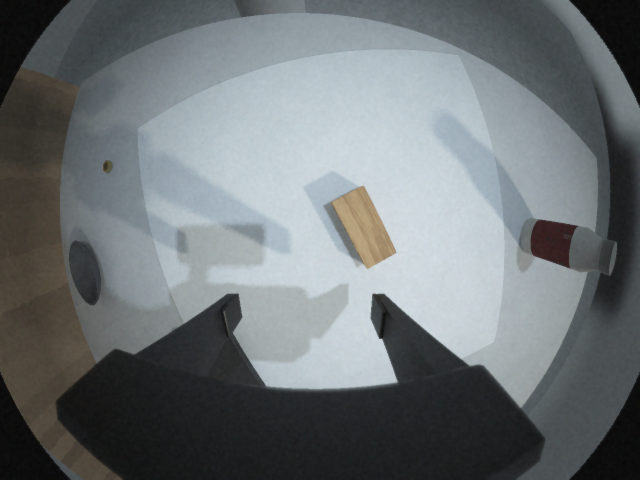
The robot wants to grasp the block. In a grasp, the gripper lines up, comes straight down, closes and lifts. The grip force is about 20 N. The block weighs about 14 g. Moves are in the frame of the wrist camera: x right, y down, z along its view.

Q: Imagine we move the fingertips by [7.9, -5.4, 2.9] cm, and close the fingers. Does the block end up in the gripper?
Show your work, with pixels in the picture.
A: Open fingertips: [357, 225] and [451, 226]
Their height above the table: 0.9 cm
Way in: a finger hits the block at [356, 238].
Answer: No.
